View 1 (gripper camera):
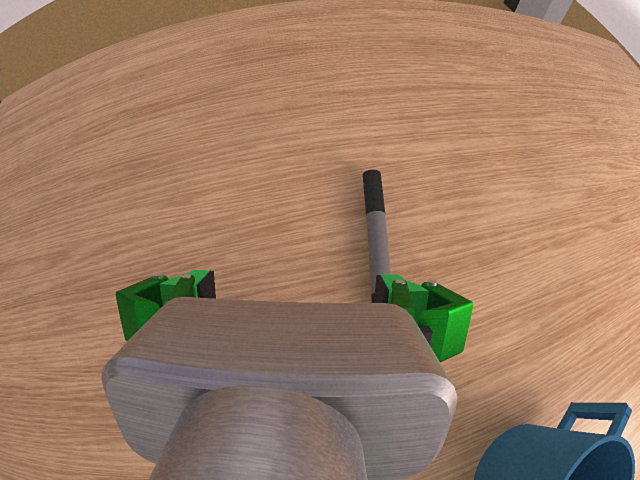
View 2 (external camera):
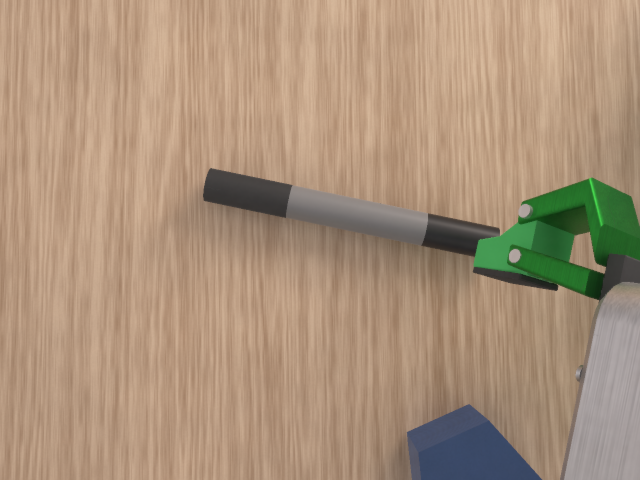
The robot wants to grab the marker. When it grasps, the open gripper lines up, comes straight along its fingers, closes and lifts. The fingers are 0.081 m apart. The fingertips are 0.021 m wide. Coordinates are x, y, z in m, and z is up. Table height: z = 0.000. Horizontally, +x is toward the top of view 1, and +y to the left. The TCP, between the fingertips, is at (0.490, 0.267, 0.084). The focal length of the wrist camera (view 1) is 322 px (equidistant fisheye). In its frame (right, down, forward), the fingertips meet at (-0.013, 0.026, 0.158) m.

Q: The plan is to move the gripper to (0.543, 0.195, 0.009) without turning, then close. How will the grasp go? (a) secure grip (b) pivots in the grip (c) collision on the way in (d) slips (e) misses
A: a

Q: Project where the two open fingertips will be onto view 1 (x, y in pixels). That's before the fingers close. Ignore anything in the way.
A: (341, 247) and (440, 249)

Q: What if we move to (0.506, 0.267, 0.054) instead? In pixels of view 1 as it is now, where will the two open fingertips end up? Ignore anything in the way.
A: (231, 277) and (364, 280)
